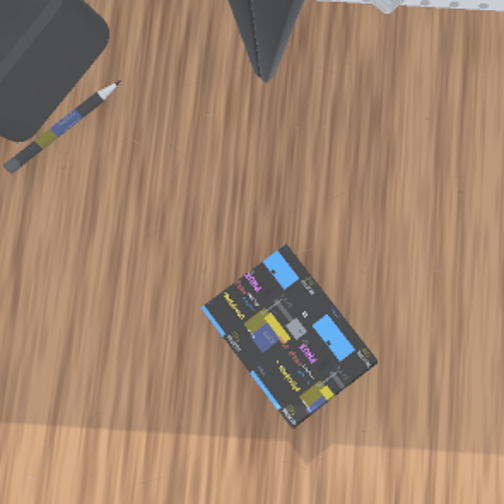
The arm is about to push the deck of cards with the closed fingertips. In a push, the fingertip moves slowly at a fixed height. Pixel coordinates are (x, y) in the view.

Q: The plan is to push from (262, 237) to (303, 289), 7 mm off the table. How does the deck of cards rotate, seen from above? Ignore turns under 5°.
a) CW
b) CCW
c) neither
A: a
